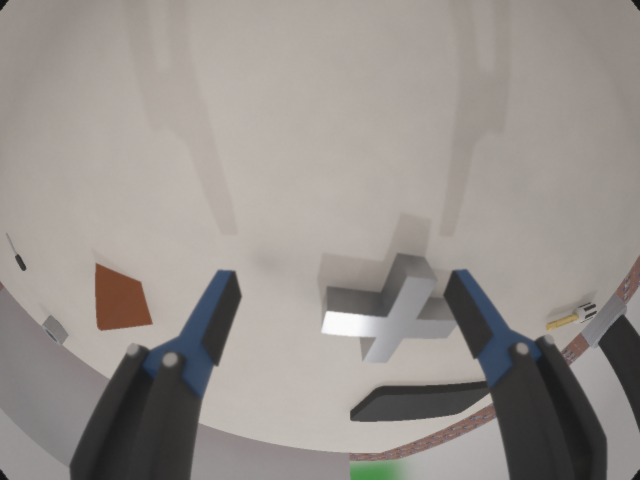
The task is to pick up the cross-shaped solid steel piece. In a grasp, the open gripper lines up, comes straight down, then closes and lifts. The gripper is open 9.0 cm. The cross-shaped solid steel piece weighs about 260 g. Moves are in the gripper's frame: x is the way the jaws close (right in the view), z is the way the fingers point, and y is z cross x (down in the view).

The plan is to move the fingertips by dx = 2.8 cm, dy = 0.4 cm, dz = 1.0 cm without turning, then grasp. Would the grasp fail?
No.
